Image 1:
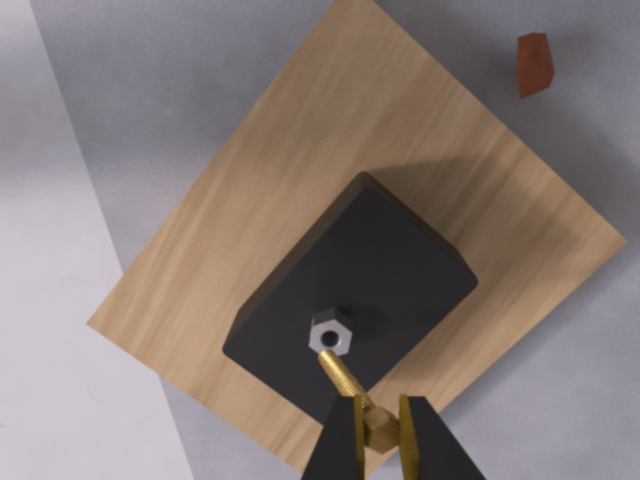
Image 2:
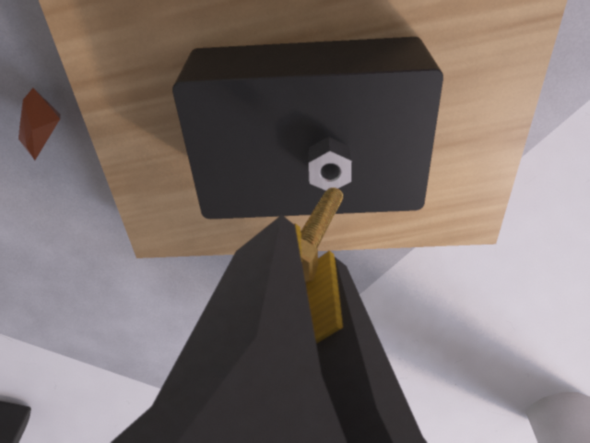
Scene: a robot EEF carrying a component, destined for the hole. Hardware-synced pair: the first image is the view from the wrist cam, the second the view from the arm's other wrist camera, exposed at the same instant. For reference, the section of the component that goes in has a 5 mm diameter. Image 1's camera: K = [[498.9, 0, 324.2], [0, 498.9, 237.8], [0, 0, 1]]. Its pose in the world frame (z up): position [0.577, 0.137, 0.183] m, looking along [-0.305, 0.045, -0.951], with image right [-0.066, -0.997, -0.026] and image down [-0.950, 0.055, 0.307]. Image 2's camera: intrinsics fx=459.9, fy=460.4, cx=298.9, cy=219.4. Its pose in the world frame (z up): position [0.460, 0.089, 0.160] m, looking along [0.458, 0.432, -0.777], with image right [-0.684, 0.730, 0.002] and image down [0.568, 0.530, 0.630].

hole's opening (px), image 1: (330, 339)
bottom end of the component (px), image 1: (326, 356)
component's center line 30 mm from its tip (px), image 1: (371, 418)
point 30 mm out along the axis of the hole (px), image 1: (328, 403)
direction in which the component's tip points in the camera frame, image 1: [-0.32, -0.23, 0.92]
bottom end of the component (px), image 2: (333, 195)
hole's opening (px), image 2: (330, 172)
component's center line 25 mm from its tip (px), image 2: (308, 240)
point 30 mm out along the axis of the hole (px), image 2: (337, 246)
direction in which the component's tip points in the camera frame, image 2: [0.28, -0.42, 0.86]
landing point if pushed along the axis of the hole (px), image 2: (331, 174)
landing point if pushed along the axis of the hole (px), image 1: (327, 338)
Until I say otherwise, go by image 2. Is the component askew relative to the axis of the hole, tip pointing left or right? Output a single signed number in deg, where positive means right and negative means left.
15
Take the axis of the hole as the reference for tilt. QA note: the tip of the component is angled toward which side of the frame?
Right
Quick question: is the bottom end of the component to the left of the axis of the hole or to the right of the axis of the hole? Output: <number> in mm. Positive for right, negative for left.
0.4
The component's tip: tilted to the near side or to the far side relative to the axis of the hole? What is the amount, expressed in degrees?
far side, 15°
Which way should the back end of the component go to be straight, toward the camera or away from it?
Away from the camera, by 15°.
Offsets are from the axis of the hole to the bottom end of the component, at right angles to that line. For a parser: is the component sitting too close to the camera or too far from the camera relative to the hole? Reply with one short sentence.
It is too far from the camera.
